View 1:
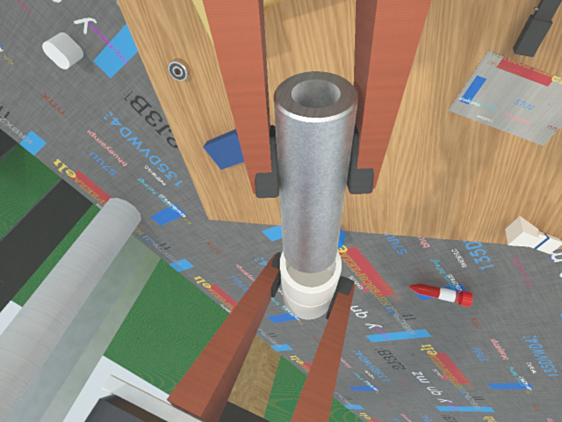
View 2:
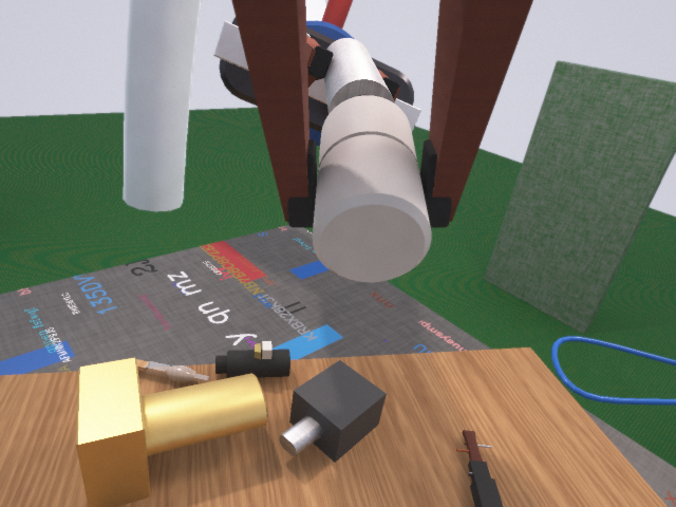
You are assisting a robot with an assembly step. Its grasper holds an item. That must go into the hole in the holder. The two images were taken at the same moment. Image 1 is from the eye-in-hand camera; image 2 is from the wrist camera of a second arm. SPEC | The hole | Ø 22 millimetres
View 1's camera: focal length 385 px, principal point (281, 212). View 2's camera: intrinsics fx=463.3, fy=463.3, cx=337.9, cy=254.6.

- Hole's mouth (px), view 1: (310, 262)
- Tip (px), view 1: (309, 249)
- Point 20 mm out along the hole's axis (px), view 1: (312, 243)
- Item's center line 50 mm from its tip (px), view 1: (313, 157)
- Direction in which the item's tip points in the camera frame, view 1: [0.04, 0.63, 0.78]
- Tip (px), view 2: (362, 114)
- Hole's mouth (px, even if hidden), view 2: (365, 137)
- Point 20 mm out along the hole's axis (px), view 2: (364, 107)
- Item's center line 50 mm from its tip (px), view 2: (350, 76)
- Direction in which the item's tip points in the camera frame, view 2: [0.06, 0.56, -0.82]
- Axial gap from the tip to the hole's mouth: 14.5 mm
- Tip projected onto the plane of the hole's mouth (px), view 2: (363, 136)
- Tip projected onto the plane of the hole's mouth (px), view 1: (308, 262)
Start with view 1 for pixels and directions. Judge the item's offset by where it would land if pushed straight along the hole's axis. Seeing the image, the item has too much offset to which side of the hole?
The left
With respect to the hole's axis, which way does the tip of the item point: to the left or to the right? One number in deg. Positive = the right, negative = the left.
2
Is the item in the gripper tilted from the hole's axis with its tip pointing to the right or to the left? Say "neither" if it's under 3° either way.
neither
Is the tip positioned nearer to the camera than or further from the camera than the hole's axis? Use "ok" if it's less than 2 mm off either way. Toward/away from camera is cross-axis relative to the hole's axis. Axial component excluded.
ok
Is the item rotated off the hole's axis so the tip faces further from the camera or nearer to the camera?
Nearer
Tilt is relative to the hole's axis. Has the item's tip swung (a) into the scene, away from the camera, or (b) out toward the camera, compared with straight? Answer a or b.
b
